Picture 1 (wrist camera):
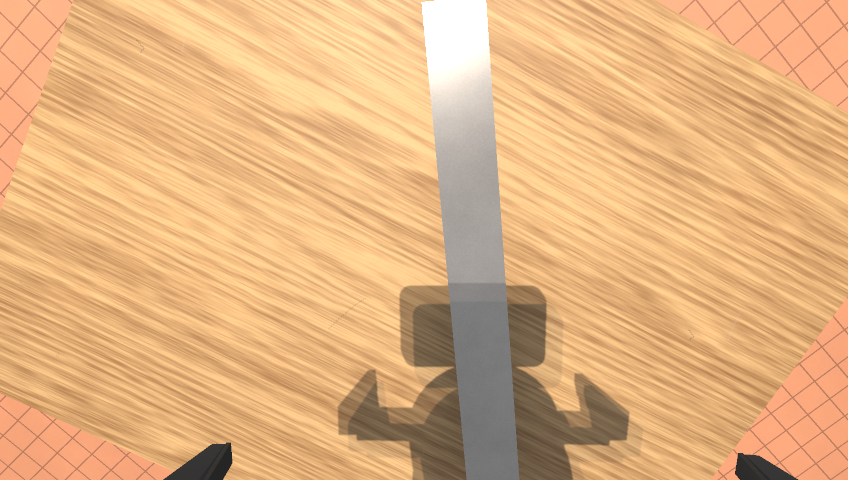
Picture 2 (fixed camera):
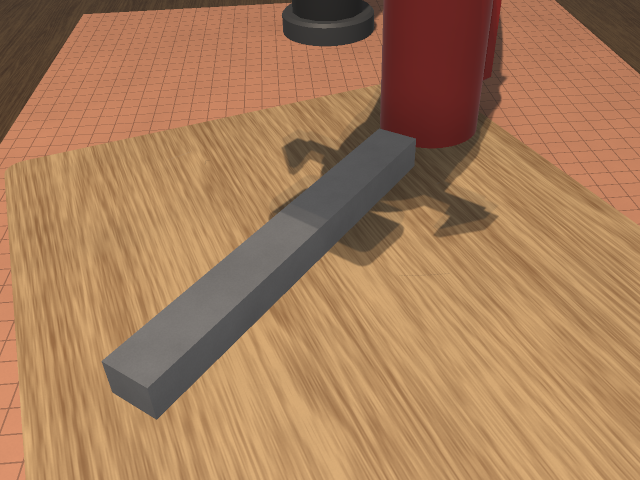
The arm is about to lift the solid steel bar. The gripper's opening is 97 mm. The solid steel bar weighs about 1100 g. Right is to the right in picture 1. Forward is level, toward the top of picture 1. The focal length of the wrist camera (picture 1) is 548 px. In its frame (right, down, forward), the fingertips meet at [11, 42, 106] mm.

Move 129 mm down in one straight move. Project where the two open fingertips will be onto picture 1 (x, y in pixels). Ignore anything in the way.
[341, 267] and [572, 271]

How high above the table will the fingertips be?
50 mm

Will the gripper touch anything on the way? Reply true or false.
false
